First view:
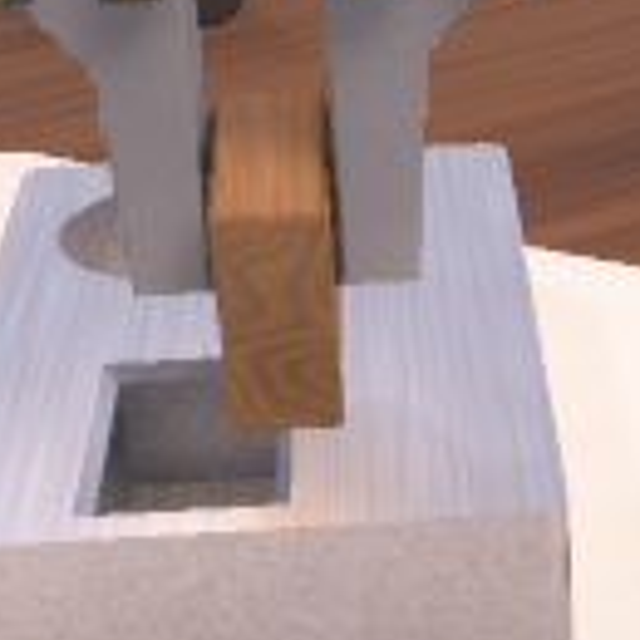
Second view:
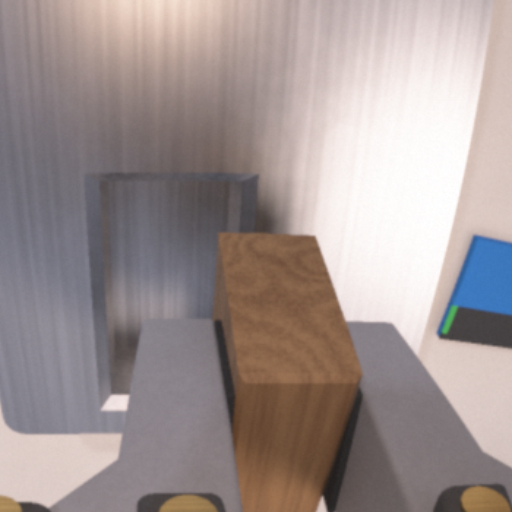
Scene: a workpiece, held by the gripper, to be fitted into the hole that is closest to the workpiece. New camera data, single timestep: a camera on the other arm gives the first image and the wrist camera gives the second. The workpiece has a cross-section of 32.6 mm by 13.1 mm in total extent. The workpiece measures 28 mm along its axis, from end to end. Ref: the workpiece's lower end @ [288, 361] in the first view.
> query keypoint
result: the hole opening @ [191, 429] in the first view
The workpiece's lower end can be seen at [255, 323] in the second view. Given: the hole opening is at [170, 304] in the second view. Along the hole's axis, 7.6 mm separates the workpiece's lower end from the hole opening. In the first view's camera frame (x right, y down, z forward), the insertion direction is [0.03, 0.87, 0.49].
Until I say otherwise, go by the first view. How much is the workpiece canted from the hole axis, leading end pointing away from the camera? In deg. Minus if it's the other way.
7

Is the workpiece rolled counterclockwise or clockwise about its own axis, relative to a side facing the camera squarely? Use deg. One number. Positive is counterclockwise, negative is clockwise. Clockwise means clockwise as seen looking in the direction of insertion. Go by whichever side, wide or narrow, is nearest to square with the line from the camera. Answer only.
-3

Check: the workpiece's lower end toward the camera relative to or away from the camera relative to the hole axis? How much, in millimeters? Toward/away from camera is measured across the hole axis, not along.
0.4 mm away
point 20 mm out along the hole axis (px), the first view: [173, 274]
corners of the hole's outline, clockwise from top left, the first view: [116, 369], [280, 359], [273, 497], [90, 509]
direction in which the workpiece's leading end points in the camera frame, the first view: [0.01, 0.80, 0.60]
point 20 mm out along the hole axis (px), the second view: [173, 382]
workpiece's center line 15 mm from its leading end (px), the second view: [267, 396]
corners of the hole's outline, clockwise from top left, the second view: [98, 186], [244, 186], [227, 401], [110, 401]
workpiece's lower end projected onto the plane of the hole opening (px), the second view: [248, 297]
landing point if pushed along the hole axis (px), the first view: [294, 419]

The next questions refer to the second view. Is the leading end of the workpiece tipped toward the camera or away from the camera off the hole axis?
toward

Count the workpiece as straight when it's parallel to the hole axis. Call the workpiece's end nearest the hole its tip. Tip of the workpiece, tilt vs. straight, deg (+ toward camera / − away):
7°

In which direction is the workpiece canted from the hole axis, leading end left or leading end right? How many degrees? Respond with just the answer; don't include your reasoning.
1 degree right
